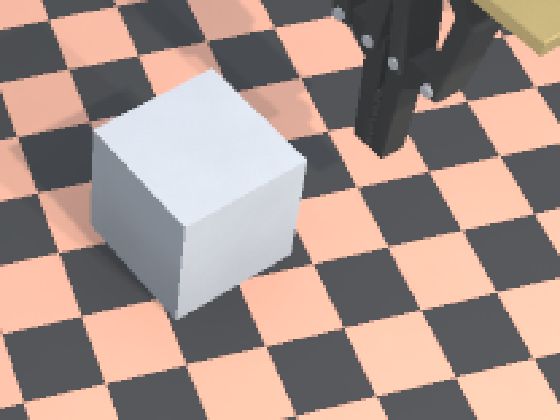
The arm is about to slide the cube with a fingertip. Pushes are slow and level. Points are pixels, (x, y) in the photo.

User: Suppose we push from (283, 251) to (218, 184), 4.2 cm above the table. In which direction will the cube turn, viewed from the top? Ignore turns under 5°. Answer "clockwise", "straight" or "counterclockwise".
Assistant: straight
